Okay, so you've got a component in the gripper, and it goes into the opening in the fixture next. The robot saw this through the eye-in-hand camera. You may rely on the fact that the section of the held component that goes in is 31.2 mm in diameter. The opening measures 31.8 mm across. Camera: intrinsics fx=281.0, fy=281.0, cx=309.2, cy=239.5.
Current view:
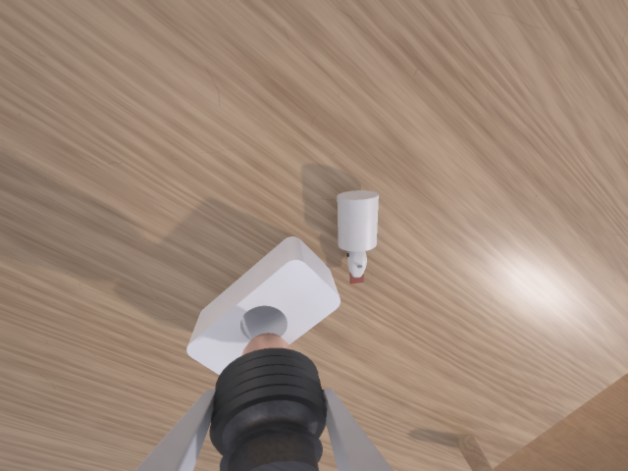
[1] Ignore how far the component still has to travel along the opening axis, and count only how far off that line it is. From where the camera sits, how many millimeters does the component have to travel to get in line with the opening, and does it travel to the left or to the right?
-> 2.2 mm, to the left
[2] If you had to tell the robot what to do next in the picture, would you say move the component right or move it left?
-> I'd say move it left.
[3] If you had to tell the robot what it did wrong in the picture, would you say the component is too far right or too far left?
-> I'd say it's too far right.
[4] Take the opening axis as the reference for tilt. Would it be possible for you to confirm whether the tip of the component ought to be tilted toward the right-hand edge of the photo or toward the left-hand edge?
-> It ought to be tilted toward the right-hand edge.
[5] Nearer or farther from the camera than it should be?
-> farther
